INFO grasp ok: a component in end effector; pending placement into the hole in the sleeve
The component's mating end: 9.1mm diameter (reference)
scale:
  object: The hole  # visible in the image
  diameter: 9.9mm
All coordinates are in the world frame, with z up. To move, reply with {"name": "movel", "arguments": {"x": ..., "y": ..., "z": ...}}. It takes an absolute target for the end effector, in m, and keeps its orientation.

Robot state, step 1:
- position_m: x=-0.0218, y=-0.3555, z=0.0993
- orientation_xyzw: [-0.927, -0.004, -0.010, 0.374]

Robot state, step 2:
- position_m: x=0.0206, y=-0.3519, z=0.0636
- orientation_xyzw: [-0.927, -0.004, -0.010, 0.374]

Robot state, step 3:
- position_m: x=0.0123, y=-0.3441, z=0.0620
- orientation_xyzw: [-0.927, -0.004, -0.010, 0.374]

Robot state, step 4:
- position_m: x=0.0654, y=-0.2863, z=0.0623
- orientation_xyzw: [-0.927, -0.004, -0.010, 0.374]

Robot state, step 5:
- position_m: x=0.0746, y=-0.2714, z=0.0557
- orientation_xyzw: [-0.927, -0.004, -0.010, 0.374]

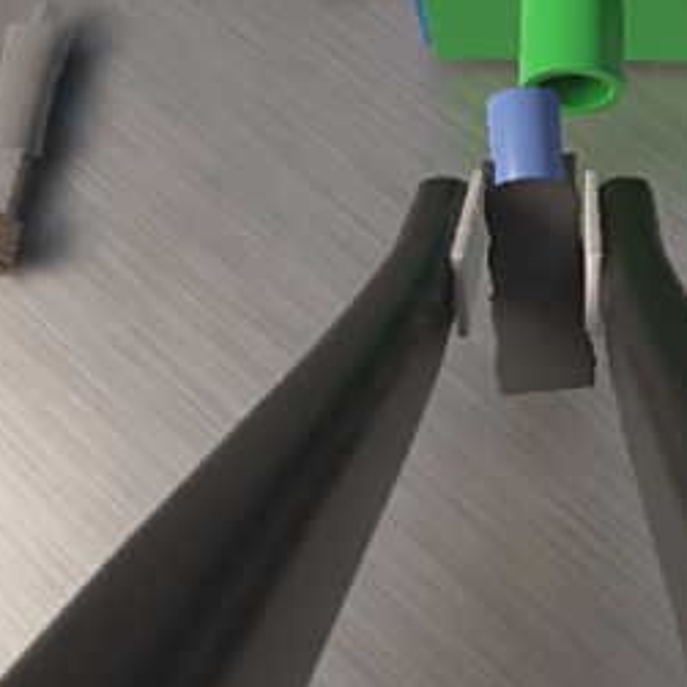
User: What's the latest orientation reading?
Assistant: [-0.927, -0.004, -0.010, 0.374]

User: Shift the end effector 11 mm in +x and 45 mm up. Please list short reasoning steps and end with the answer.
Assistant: Now at x=0.0746, y=-0.2714, z=0.0557
Move by x=0.0110, y=0.0000, z=0.0450
x: 0.0746 + 0.0110 = 0.0856
y: -0.2714 + 0.0000 = -0.2714
z: 0.0557 + 0.0450 = 0.1007
Answer: {"name": "movel", "arguments": {"x": 0.0856, "y": -0.2714, "z": 0.1007}}
